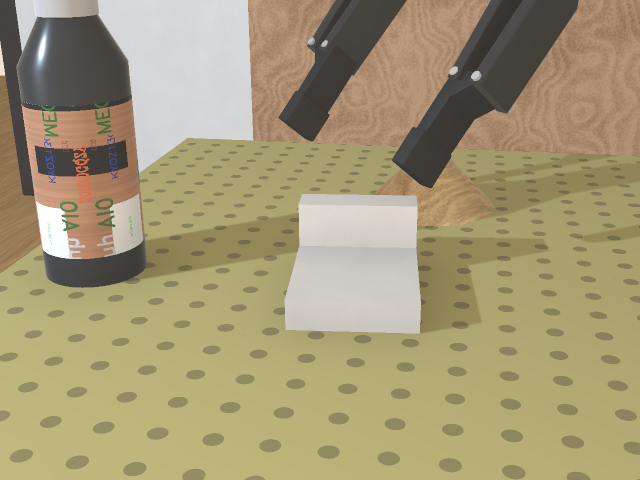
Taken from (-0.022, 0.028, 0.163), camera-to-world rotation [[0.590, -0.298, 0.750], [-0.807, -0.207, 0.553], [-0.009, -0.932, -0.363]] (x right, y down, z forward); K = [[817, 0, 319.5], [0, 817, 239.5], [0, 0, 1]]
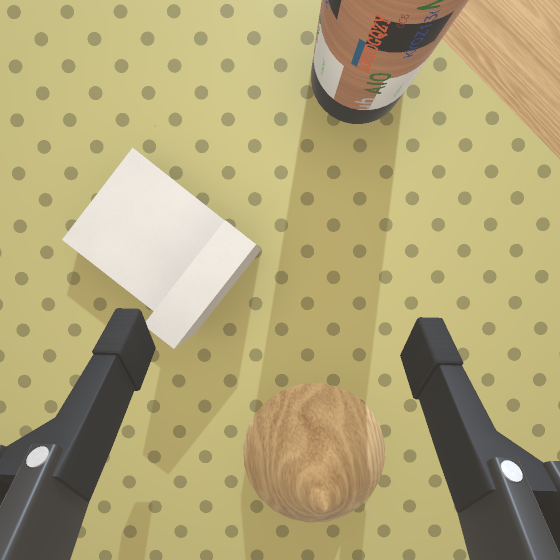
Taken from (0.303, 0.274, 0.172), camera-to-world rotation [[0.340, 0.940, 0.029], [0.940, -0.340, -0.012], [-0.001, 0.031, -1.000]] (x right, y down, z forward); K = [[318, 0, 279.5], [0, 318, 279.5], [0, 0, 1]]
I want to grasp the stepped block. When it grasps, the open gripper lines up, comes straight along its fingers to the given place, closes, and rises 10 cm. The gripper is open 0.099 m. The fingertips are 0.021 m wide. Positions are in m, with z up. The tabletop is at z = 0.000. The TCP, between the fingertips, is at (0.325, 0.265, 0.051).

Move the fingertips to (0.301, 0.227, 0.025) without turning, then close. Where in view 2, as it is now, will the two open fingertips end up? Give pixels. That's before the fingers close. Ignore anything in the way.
(76, 298) and (290, 304)

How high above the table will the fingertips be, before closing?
0.025 m

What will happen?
It's held firmly, and lifts cleanly.
